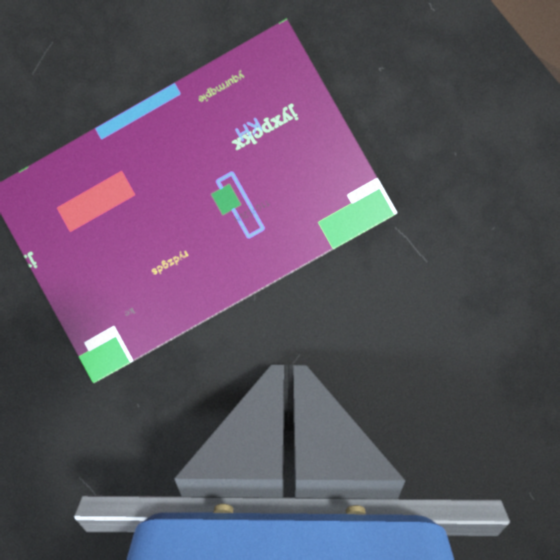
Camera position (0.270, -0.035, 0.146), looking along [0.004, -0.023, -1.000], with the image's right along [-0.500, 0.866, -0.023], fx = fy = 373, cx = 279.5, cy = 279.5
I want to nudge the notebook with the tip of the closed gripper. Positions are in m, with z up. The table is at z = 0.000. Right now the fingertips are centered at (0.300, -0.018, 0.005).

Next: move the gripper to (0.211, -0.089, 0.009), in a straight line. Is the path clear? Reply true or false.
false

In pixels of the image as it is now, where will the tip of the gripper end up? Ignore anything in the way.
(240, 72)
